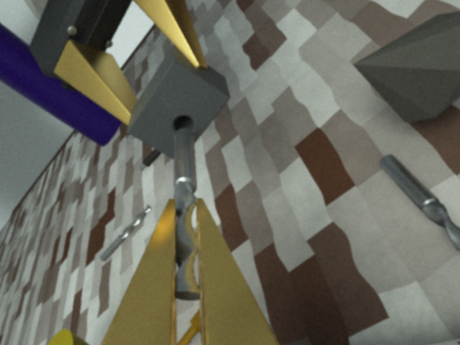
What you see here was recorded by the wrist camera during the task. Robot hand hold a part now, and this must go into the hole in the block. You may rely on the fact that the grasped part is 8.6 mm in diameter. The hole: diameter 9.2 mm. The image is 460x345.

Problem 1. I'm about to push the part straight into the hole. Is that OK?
Yes. It's lined up and straight, so slide it straight in.
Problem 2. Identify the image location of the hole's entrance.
(184, 126)
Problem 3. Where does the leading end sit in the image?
(184, 136)
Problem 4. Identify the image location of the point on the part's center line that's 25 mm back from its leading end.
(184, 166)
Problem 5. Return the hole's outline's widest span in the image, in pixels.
20
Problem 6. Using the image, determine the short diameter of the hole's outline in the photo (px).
18
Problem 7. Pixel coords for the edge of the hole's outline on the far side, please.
(184, 134)
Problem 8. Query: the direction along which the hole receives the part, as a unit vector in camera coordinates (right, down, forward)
[0.01, -0.63, 0.77]
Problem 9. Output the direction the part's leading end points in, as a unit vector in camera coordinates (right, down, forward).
[0.01, -0.63, 0.77]
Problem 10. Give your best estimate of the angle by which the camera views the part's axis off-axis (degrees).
28
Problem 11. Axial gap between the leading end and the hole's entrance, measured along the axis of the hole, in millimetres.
9.9 mm
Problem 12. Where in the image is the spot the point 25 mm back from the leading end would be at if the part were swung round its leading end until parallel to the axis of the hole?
(184, 166)
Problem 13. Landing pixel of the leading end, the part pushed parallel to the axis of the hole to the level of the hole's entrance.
(184, 126)
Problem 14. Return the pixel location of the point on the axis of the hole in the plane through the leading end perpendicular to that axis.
(184, 136)
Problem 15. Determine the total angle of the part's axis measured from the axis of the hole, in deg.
0
